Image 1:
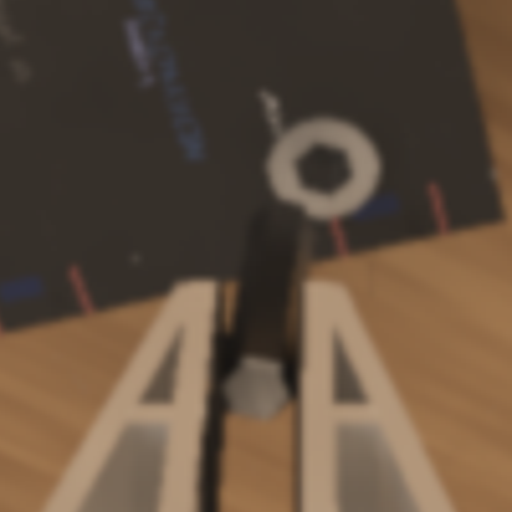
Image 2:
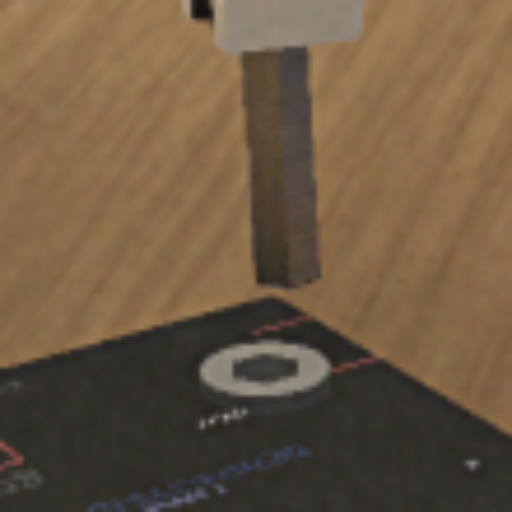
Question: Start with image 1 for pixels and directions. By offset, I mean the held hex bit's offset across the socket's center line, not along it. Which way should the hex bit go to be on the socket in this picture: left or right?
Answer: right
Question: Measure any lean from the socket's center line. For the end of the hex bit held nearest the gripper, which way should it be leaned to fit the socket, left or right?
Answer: right
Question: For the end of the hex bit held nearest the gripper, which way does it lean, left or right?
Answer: left
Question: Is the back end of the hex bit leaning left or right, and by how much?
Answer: Left, 3°
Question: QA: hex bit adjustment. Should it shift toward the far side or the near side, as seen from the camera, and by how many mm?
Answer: Near side, 2 mm
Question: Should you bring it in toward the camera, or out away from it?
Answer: In toward the camera
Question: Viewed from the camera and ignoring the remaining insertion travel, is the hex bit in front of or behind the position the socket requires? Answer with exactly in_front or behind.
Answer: behind
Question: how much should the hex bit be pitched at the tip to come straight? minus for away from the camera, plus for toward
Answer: +2°
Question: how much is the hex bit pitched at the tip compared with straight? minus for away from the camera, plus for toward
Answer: -2°
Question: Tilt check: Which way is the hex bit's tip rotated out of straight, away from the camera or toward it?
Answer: The tip is rotated 2° away from the camera.
